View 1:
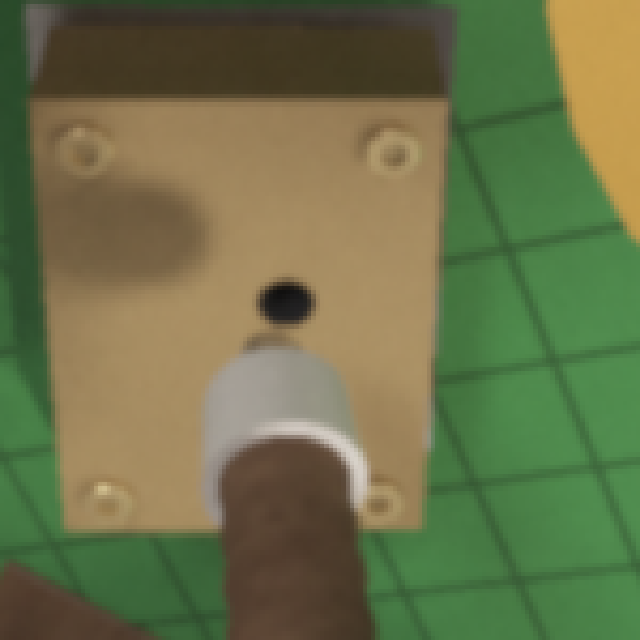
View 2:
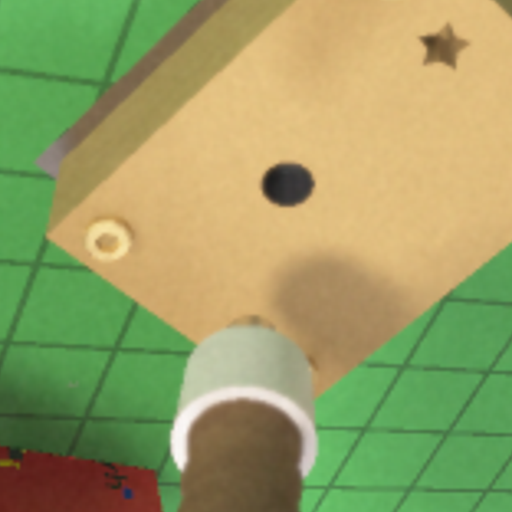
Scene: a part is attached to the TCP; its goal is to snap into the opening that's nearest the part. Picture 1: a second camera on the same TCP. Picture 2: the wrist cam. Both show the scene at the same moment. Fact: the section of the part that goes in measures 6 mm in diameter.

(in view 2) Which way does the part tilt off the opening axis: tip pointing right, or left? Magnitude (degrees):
3° right
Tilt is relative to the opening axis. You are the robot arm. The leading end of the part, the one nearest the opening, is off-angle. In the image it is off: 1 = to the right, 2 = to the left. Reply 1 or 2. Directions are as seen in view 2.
1
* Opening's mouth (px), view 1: [286, 303]
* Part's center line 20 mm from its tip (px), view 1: [286, 499]
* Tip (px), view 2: [251, 335]
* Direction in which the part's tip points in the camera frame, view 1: [-0.11, -0.50, 0.86]
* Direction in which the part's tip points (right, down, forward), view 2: [0.02, -0.43, 0.90]
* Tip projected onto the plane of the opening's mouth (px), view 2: [249, 234]
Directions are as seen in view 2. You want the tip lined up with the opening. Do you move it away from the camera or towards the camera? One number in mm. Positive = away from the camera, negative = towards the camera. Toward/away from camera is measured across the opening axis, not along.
-7
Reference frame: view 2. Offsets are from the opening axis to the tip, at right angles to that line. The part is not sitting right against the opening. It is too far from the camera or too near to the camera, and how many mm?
Too far from the camera, by 7 mm.
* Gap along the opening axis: 19 mm
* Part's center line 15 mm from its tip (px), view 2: [245, 423]
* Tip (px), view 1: [270, 353]
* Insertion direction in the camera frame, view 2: [-0.03, -0.49, 0.87]
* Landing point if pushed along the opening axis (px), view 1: [271, 240]
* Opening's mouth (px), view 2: [287, 184]
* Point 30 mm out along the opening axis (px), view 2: [296, 346]
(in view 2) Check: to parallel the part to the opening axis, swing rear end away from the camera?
Yes
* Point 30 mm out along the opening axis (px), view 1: [287, 494]
